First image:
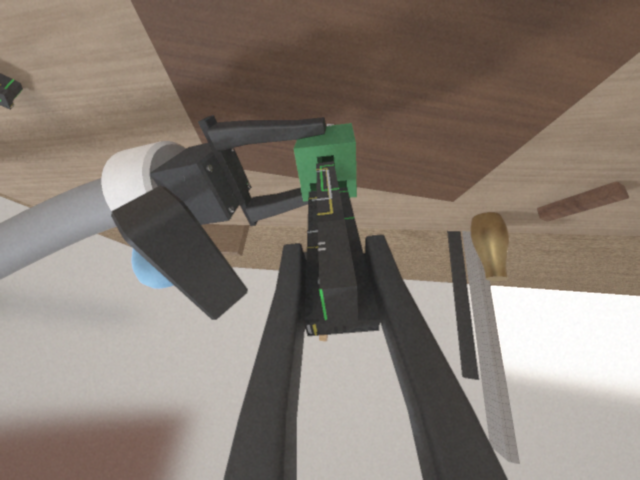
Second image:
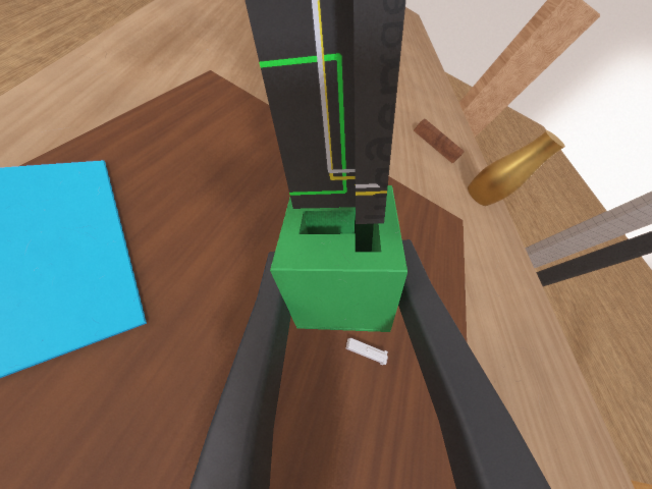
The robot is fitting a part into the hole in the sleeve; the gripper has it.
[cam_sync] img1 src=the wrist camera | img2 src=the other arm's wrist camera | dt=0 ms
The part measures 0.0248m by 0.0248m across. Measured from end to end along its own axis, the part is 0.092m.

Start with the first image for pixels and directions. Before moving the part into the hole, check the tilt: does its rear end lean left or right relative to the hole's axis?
Right
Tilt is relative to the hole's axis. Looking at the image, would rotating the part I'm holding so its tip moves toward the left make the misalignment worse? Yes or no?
Yes
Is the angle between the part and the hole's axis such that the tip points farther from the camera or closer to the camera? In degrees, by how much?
1° farther
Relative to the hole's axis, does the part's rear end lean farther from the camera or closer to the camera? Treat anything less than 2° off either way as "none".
none
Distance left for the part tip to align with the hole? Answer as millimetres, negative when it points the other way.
0.1
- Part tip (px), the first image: (327, 181)
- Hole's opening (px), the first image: (327, 174)
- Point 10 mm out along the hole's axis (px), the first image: (326, 181)
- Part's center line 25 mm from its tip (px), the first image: (329, 202)
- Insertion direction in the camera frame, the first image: [0.05, -0.63, 0.78]
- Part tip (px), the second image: (337, 196)
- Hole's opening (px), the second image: (338, 221)
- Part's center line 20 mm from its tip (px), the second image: (332, 126)
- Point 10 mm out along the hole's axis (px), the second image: (337, 197)
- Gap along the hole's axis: 10.2 mm
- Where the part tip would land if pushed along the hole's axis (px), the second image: (339, 221)
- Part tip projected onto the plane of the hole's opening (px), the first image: (327, 174)
